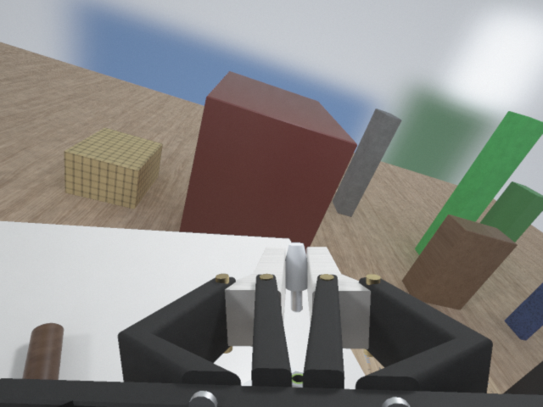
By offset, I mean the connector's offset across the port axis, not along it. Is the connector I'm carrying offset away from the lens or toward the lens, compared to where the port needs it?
It's offset toward the lens.
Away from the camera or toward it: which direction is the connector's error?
Toward the camera.
